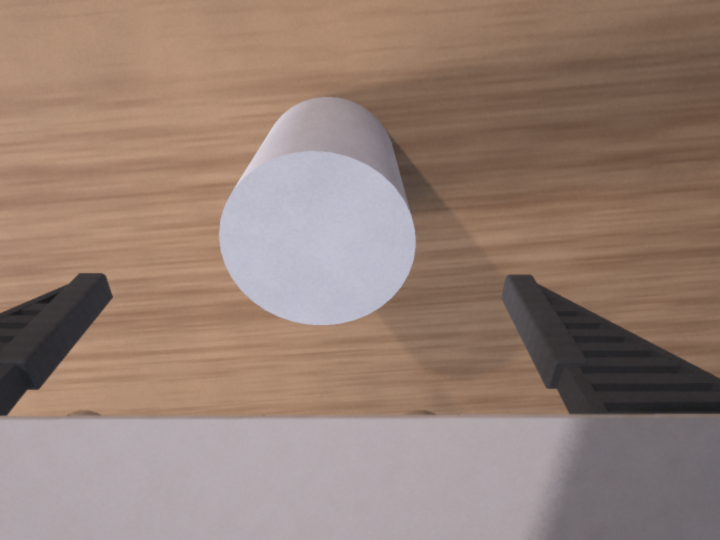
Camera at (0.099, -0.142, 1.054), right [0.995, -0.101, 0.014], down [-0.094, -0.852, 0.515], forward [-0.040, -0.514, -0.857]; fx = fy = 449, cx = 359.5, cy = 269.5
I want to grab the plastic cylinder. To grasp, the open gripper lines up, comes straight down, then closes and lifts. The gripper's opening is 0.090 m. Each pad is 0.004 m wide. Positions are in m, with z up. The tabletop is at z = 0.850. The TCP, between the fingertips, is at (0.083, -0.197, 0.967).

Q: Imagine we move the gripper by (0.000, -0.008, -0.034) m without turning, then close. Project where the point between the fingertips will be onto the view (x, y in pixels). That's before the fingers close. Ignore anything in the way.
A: (322, 246)

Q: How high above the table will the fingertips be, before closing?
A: 0.083 m

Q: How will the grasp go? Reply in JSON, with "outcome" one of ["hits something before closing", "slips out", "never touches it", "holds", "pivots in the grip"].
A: {"outcome": "never touches it"}
